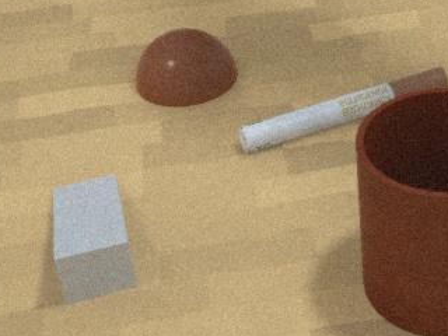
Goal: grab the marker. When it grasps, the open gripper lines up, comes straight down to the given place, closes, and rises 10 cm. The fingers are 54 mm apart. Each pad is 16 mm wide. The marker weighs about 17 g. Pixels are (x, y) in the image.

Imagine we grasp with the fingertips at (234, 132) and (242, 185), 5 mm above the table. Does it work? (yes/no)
no
